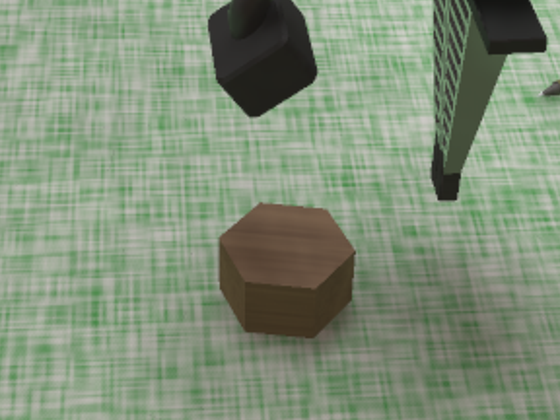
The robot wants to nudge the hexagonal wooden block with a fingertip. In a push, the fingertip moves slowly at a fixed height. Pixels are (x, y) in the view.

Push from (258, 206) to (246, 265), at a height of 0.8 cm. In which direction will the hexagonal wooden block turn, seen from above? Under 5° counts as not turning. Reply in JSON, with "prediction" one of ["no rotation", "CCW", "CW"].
{"prediction": "CCW"}
